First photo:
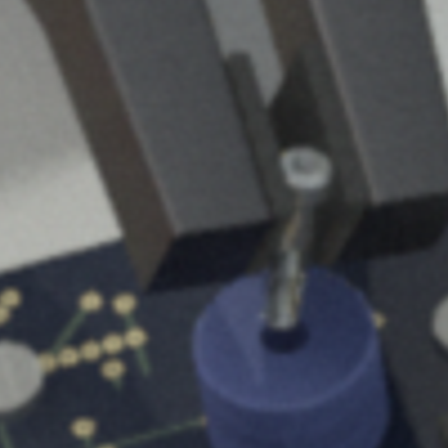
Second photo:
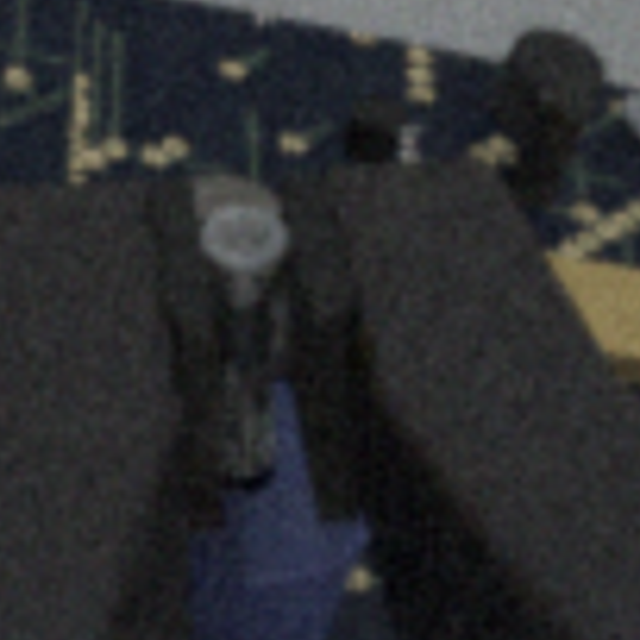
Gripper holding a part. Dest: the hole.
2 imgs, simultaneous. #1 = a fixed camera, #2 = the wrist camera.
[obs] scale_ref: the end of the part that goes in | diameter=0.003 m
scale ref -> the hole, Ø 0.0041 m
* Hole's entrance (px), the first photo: (284, 335)
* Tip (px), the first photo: (279, 316)
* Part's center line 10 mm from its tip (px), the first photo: (294, 226)
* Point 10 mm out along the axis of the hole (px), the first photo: (272, 259)
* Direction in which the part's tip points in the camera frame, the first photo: [-0.17, 0.78, 0.61]
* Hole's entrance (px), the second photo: (237, 464)
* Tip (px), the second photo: (246, 454)
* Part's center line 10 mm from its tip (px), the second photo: (245, 327)
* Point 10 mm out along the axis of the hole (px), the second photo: (286, 329)
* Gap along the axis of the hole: 1.6 mm
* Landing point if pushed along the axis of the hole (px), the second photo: (238, 475)
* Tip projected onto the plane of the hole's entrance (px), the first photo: (281, 328)

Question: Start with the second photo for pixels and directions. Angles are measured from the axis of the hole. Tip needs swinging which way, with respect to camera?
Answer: Toward the camera.

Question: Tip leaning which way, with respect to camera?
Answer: Away from the camera.

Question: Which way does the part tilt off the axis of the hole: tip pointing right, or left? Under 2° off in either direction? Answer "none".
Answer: Right

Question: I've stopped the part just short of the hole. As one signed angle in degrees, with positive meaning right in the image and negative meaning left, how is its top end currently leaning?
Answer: -13°

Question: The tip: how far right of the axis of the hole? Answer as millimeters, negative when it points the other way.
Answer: 0.2

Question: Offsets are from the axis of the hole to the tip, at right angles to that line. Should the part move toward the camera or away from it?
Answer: away

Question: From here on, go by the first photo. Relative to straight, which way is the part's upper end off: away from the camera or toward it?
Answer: Its upper end is off away from the camera.
